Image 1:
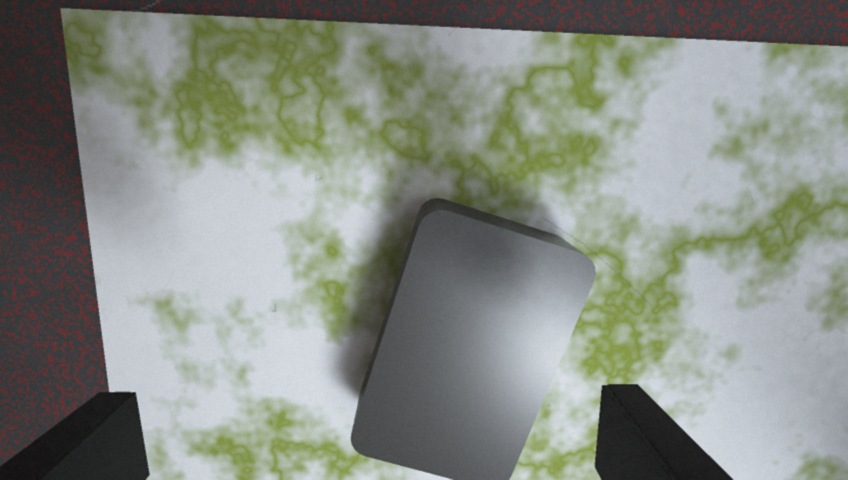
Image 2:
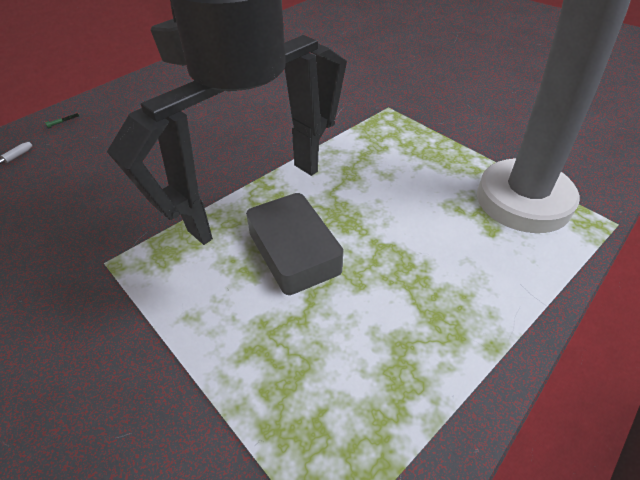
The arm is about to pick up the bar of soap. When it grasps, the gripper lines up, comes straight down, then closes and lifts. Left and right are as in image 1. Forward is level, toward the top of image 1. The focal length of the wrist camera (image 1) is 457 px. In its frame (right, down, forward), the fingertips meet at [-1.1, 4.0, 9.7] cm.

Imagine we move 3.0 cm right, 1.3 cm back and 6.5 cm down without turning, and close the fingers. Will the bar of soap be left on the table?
No.
